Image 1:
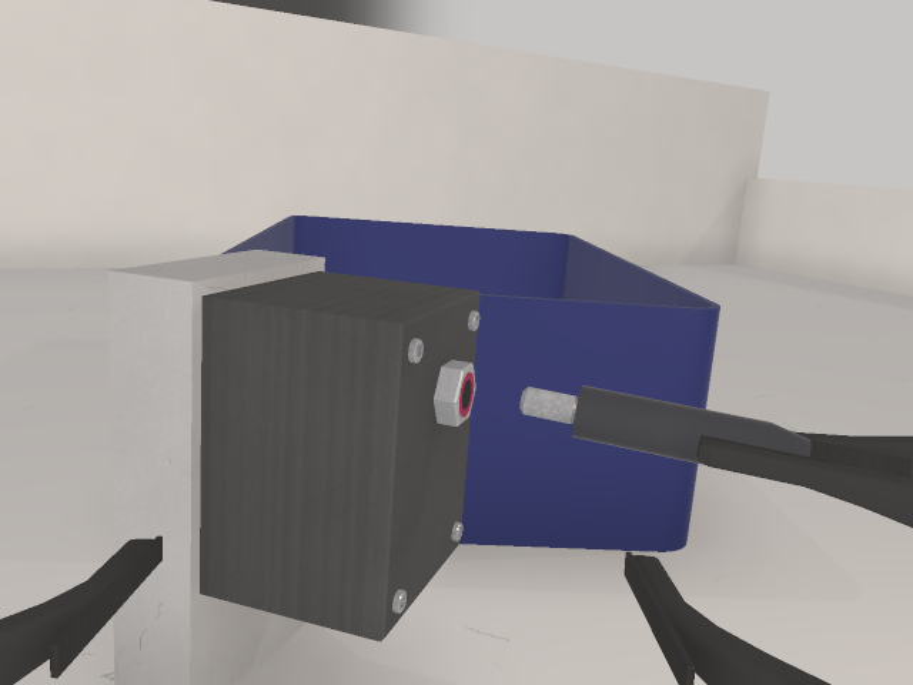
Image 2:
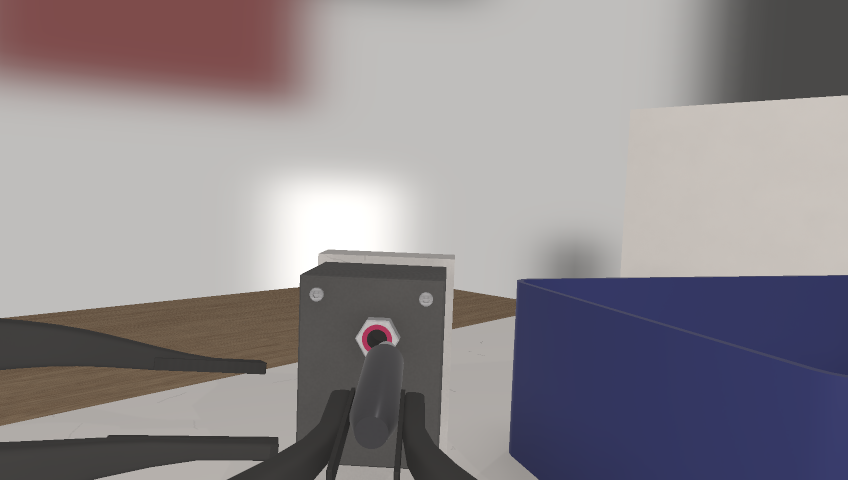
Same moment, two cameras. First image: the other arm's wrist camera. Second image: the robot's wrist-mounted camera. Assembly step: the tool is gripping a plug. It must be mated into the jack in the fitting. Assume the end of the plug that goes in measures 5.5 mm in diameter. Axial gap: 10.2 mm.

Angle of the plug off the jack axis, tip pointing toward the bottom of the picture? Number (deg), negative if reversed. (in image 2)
-3
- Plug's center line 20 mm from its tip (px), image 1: (624, 420)
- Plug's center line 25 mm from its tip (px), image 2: (380, 381)

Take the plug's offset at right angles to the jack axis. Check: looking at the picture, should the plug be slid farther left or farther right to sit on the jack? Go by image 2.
Farther left

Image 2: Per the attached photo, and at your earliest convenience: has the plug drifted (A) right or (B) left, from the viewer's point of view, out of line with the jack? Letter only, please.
A
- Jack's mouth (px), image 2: (376, 339)
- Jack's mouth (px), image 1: (466, 394)
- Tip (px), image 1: (522, 399)
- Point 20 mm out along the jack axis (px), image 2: (367, 357)
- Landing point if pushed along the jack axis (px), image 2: (390, 341)
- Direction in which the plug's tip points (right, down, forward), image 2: [0.00, -0.13, 0.99]
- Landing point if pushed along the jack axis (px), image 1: (472, 391)
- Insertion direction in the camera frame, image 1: [-0.94, -0.14, 0.30]

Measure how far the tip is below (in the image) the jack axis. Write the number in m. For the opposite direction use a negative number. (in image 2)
0.000
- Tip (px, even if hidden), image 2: (386, 349)

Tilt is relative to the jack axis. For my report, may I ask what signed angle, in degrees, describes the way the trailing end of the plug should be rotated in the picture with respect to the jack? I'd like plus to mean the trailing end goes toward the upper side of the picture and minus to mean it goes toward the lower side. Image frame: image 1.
+2°
